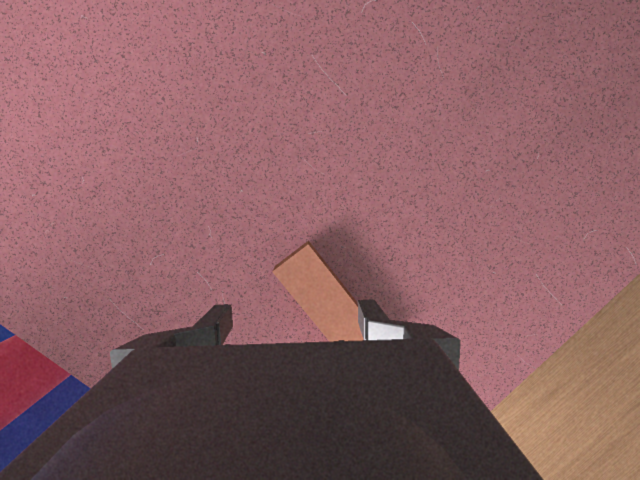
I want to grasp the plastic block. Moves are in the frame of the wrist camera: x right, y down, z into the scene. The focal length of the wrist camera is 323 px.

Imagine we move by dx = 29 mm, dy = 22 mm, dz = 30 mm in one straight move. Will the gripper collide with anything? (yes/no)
no

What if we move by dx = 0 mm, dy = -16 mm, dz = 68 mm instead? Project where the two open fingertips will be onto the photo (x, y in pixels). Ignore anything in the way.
(260, 267) and (345, 264)

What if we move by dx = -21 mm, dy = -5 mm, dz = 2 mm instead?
(188, 302) and (312, 298)
